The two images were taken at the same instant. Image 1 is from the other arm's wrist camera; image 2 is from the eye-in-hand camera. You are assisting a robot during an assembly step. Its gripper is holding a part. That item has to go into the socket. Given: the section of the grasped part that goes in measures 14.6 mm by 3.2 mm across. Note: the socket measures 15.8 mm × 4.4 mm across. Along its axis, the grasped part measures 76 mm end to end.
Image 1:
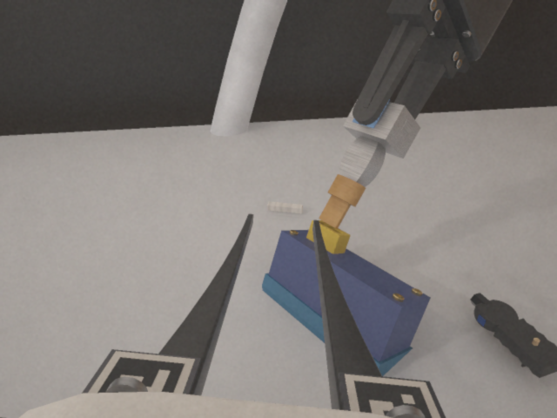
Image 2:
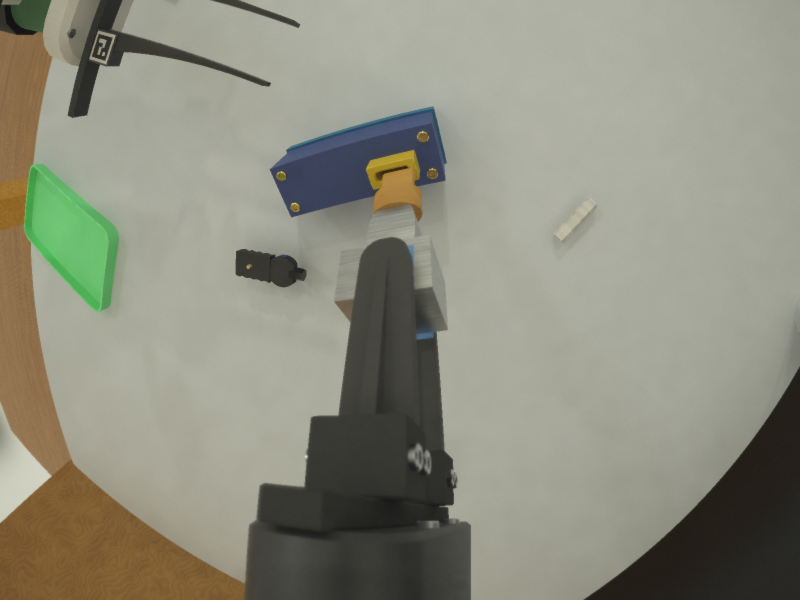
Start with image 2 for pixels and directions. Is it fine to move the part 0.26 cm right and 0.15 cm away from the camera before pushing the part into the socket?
No. That move goes the wrong way. Swing the part's rear end 7.0° left and 15.3° toward the camera, pivoting on its leading end. Move the part 0.26 cm left and 0.15 cm away from the camera. Then guide it straight in.
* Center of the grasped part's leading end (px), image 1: (327, 223)
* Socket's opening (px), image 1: (331, 227)
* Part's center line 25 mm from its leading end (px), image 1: (348, 187)
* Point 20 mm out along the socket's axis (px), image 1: (341, 196)
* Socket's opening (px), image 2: (392, 173)
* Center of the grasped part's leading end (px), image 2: (398, 173)
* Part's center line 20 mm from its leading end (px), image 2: (397, 201)
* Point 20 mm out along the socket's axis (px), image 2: (387, 190)
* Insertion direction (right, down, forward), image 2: [0.08, -0.64, 0.76]
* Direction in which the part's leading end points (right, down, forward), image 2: [0.02, -0.84, 0.55]
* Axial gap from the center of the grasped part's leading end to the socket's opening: 0.10 cm
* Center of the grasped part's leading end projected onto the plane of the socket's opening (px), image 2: (398, 172)
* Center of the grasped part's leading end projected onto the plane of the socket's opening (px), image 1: (327, 225)
